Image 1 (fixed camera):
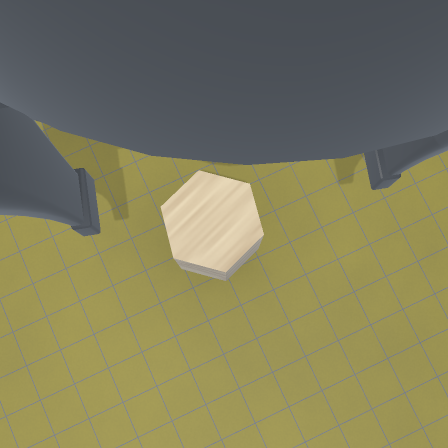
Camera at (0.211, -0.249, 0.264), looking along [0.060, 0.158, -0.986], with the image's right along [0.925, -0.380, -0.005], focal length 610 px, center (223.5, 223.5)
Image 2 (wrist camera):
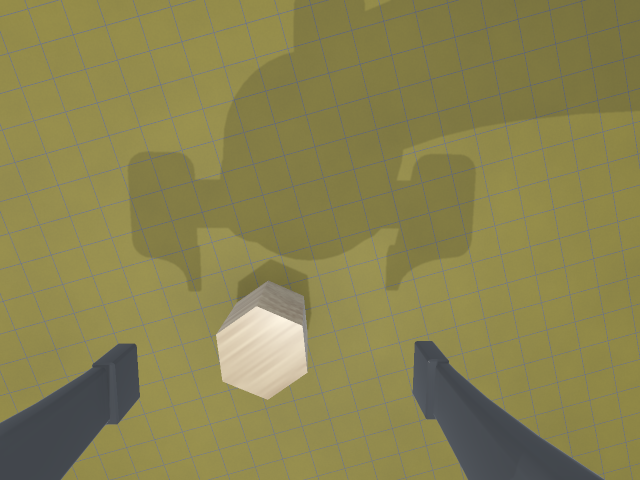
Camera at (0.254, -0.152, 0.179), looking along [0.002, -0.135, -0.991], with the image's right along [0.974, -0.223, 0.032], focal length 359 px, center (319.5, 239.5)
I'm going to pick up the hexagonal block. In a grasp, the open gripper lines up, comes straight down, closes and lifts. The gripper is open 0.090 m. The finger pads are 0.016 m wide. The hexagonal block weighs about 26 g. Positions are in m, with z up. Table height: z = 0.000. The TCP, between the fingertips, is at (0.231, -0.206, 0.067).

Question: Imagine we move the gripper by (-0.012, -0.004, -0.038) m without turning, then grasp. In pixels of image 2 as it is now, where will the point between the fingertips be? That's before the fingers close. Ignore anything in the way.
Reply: (259, 341)

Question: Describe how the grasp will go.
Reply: It's held firmly, and lifts cleanly.

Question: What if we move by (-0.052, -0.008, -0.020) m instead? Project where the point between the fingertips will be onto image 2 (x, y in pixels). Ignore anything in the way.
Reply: (155, 394)

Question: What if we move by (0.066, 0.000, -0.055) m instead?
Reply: (420, 282)

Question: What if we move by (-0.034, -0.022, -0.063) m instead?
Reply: (234, 364)

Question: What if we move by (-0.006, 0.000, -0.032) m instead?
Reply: (270, 334)
